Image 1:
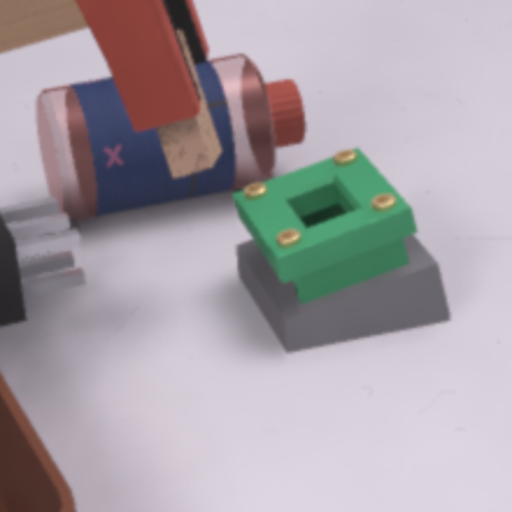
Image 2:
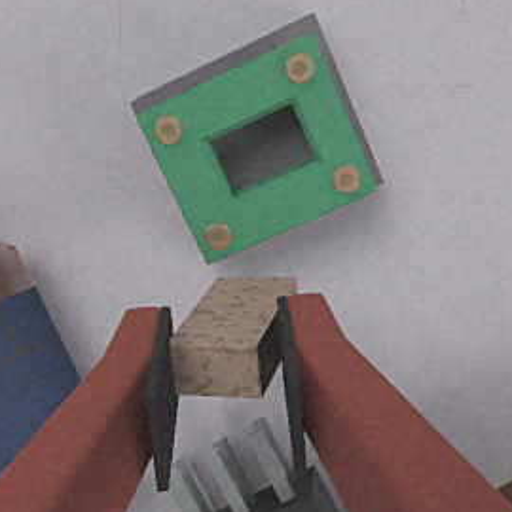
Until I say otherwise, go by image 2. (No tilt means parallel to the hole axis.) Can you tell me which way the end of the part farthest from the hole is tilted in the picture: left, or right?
Left
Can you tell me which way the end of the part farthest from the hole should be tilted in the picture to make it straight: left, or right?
Right
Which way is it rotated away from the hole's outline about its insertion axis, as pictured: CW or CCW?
CW
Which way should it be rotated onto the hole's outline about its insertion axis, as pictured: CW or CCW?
CCW
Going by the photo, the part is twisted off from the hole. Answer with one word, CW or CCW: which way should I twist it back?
CCW
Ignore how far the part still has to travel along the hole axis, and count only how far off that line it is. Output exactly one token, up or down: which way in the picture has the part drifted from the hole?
down
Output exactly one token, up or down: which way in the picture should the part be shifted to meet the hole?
up
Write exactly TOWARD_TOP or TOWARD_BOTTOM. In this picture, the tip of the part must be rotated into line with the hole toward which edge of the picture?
TOWARD_BOTTOM
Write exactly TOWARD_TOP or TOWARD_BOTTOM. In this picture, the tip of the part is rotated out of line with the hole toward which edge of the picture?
TOWARD_TOP
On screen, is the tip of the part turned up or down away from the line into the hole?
up
